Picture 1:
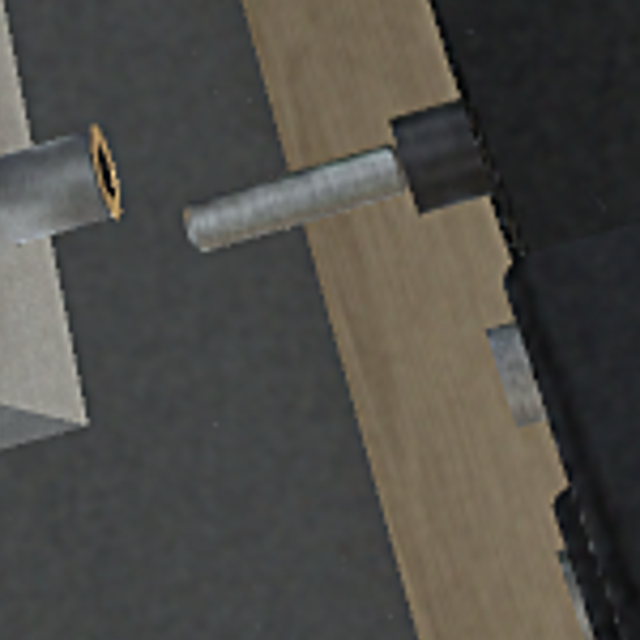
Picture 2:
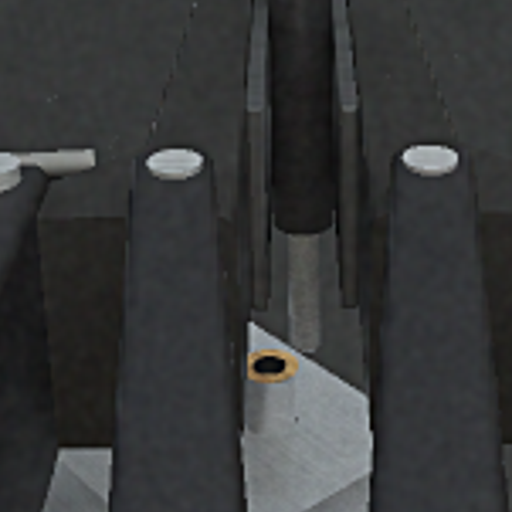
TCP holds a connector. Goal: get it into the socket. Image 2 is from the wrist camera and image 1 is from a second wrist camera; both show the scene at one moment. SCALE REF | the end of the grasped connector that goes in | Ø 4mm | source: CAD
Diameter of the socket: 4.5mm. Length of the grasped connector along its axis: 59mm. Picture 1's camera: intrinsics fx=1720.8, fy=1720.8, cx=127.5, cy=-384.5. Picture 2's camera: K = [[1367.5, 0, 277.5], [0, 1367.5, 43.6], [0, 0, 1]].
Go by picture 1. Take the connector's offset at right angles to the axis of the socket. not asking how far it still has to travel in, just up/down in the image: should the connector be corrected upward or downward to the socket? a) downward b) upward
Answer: b
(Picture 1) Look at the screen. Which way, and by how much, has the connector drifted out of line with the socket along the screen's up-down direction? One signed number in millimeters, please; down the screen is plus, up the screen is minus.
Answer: +6.1 mm
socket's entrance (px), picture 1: [105, 171]
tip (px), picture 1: [189, 228]
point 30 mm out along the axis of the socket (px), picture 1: [458, 68]
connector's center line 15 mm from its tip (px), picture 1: [367, 177]
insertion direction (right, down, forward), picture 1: [-0.95, 0.30, 0.08]
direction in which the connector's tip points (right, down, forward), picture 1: [-0.95, 0.30, 0.08]
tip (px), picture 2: [305, 345]
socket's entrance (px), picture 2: [269, 365]
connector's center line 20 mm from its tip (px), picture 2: [303, 206]
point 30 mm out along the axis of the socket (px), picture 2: [263, 160]
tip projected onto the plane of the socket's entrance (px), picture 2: [305, 381]
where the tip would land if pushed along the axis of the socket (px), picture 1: [124, 247]
